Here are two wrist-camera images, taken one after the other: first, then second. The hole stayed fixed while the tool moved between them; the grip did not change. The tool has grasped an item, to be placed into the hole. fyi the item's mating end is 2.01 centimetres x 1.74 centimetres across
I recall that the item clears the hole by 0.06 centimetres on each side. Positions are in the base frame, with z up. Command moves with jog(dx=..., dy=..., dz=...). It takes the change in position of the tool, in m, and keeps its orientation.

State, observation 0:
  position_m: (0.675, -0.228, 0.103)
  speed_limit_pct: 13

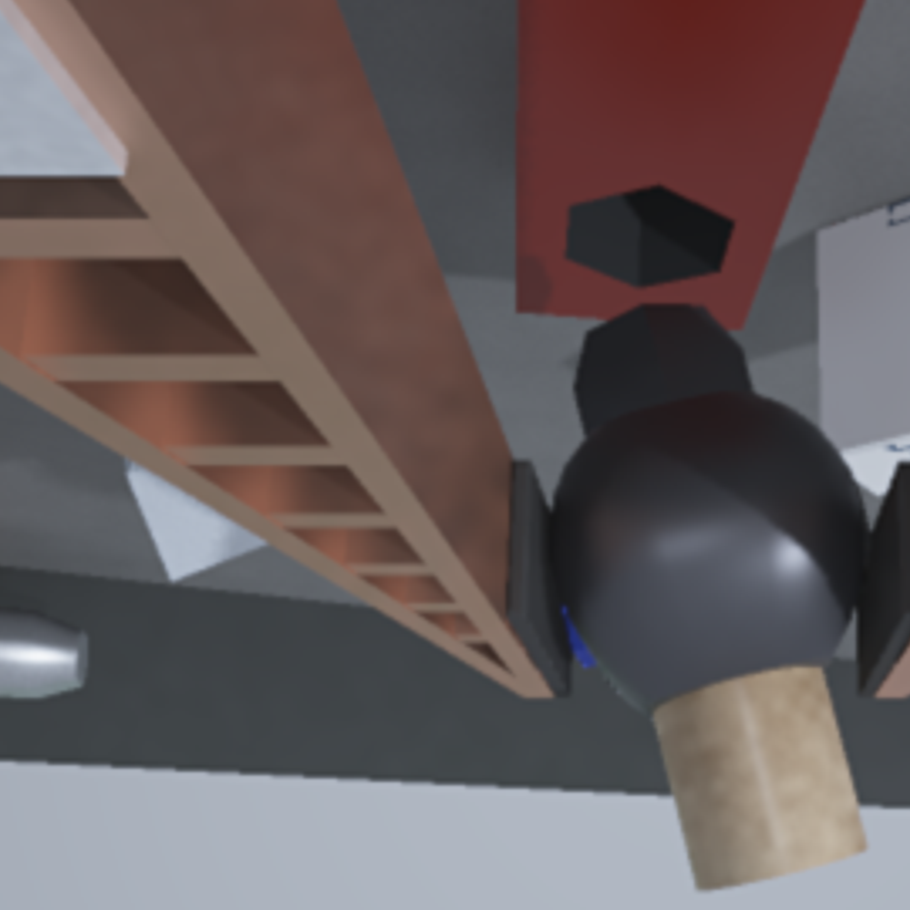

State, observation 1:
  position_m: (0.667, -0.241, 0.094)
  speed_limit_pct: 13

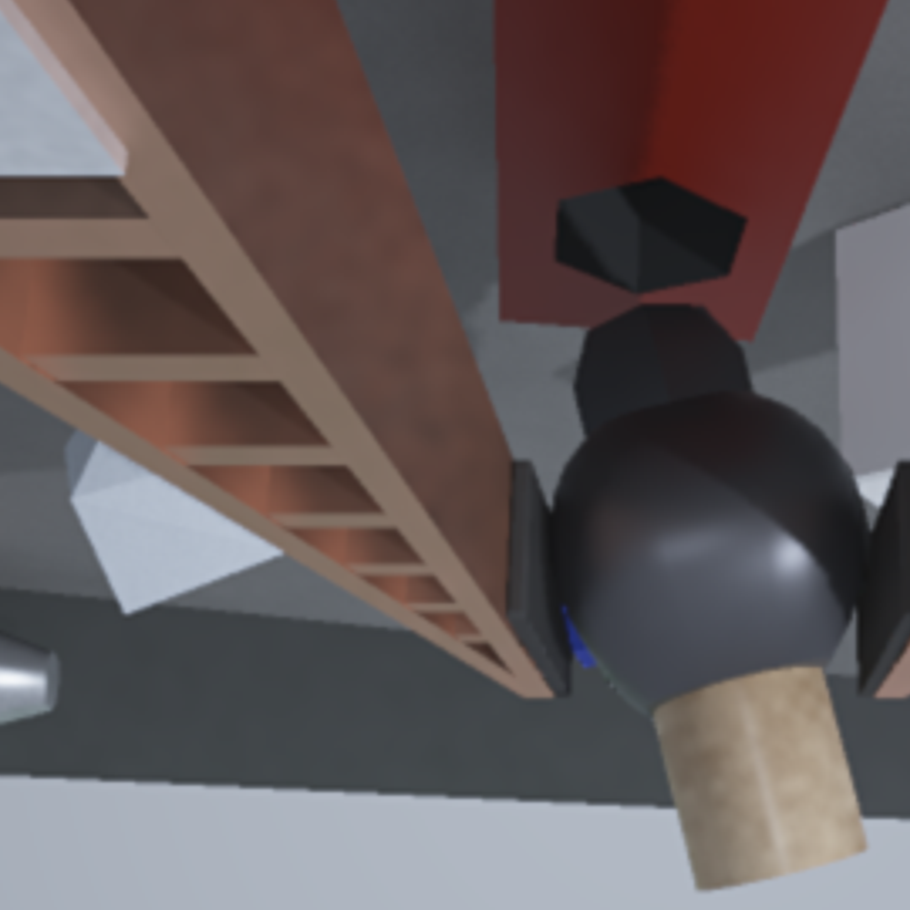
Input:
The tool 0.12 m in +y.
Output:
jog(dx=0.000, dy=0.120, dz=0.000)
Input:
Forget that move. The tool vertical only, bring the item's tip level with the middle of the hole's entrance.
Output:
jog(dx=0.000, dy=0.000, dz=-0.007)
